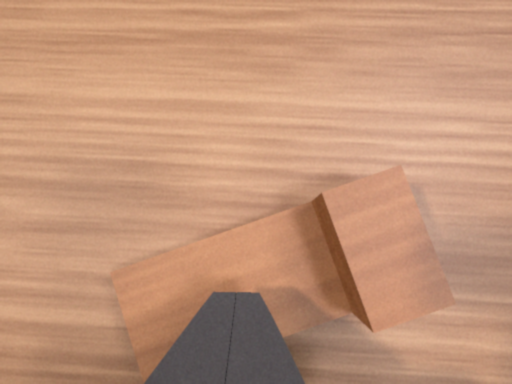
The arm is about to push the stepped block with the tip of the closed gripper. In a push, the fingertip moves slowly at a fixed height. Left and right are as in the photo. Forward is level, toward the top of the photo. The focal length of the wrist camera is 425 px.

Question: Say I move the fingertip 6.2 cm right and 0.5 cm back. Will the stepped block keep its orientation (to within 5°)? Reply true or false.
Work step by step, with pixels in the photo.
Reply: The push goes from [237, 302] to [441, 321].
In the photo, it goes mostly right.
The center of mass is at [304, 266]. Projected to the push's height, it's at [309, 271].
The push's line passes below the center of mass.
Pushing right, below the center of mass, turns it counterclockwise.
Answer: false

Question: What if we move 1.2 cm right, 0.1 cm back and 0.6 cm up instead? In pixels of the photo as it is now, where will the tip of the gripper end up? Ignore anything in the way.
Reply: [277, 309]

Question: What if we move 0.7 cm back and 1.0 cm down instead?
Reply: [239, 317]
